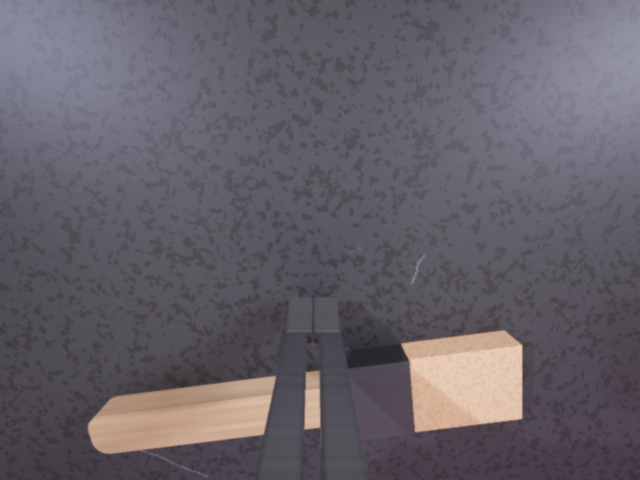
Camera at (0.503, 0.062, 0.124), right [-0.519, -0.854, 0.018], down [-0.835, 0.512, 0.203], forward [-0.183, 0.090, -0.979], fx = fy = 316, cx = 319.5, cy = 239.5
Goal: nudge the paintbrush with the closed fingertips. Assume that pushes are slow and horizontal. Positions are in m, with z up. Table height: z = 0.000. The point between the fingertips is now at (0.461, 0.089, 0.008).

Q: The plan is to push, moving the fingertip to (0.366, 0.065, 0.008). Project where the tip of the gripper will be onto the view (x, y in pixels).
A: (472, 448)

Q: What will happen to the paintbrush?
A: It slides, and turns clockwise by about 25° (seen from above).
